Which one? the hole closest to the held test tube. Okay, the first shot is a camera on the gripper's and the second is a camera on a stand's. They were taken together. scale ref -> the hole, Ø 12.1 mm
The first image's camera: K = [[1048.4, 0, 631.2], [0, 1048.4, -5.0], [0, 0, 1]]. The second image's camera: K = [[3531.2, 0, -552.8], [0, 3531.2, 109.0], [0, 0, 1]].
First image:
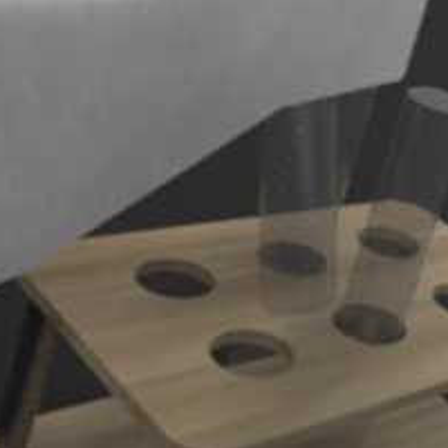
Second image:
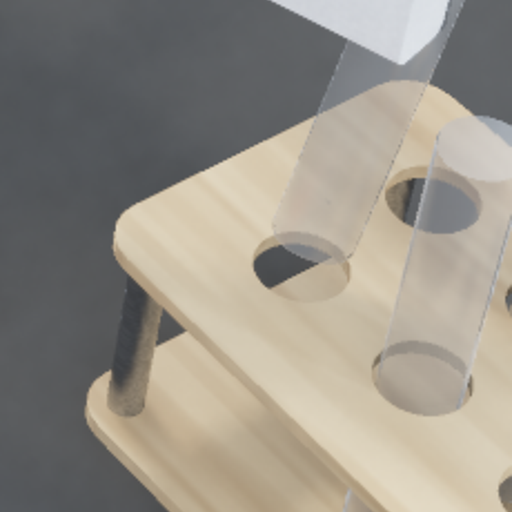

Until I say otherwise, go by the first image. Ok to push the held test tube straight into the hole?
Not yet. Swing the held test tube's back end 16.7 degrees to the right and 12.0 degrees toward the viewer, pivoting on its tip. Move the held test tube 4.4 mm to the left. Then guide it straight in.

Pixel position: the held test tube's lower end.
[299, 305]

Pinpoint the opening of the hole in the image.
[252, 352]

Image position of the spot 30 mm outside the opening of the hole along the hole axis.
[308, 164]

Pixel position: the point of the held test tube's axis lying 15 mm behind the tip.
[298, 201]

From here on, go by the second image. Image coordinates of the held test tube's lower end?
[310, 242]

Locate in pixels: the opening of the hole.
[301, 266]

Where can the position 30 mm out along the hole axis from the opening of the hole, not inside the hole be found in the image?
[339, 94]

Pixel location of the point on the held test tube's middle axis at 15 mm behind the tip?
[354, 139]

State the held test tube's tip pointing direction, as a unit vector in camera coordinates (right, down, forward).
[-0.23, 0.84, 0.48]

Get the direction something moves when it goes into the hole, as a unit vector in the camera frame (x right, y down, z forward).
[0.02, 0.71, 0.70]

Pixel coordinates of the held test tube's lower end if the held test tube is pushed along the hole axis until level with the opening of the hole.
[299, 291]

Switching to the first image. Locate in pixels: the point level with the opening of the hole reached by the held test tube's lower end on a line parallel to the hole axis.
[282, 359]

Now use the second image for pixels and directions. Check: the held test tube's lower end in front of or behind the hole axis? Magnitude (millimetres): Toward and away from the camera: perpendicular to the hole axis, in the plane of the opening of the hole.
4.3 mm in front

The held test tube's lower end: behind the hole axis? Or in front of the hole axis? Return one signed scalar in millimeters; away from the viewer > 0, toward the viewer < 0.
-4.3
